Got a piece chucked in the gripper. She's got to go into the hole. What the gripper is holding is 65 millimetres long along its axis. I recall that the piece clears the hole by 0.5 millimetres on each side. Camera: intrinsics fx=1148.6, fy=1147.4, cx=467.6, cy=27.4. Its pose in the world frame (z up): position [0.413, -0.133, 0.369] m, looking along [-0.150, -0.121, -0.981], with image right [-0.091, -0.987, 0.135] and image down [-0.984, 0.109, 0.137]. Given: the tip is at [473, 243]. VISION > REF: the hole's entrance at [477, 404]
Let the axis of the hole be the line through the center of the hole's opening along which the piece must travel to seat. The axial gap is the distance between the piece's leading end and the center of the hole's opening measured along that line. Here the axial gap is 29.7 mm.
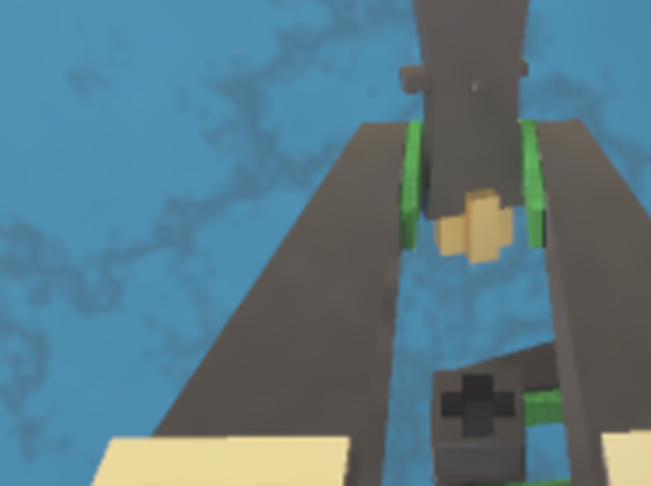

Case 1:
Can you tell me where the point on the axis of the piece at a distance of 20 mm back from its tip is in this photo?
[471, 100]
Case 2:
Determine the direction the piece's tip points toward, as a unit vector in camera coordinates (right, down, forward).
[0.01, 0.94, 0.33]
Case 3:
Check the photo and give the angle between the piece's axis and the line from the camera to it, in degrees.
59.9
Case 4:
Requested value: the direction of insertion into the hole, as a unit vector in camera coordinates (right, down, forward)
[0.02, 0.83, 0.56]
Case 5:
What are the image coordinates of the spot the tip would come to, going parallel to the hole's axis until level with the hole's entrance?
[477, 393]
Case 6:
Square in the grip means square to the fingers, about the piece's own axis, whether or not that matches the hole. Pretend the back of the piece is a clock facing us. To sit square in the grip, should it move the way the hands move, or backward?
It should move the way the hands move, 16.9°.
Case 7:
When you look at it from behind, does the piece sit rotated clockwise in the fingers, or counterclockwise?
counterclockwise
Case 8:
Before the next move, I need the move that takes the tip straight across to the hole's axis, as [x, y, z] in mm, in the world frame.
[-0.8, 0.3, 1.7]
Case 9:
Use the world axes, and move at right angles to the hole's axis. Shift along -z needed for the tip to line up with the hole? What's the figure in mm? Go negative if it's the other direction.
-1.7
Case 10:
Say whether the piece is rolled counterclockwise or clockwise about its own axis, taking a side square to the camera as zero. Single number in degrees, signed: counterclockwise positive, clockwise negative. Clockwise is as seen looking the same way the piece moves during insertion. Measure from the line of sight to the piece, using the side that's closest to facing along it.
16.9
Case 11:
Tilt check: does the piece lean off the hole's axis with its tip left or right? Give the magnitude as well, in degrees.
0.8 degrees left
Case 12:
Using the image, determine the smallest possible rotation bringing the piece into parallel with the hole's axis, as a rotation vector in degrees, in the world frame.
[-1, -14, 3]
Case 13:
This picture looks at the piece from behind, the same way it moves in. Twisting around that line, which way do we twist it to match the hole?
Clockwise.
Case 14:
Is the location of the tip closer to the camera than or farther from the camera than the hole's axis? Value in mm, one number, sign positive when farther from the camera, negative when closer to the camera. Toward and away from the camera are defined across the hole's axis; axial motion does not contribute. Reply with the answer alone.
1.9
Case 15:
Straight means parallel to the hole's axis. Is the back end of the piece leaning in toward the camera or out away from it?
away
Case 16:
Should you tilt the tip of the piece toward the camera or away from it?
away
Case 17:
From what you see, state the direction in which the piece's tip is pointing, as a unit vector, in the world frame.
[-0.98, 0.05, -0.20]
